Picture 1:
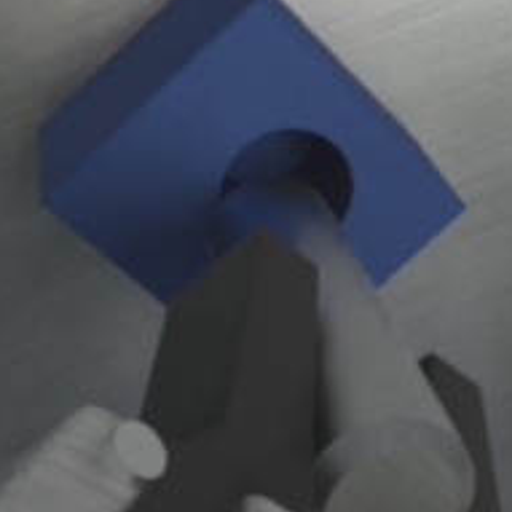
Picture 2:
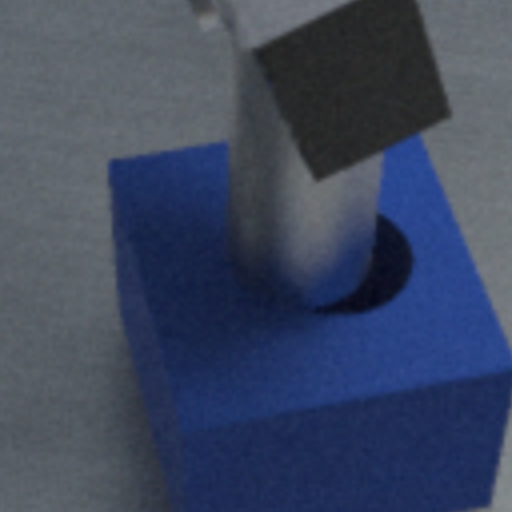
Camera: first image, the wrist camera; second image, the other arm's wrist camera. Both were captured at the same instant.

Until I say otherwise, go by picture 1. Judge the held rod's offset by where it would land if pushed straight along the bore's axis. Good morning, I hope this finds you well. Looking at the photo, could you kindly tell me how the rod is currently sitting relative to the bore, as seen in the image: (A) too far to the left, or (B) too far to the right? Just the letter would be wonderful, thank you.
A

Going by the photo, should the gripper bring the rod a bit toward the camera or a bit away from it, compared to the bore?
A bit toward the camera, 3.1 mm.
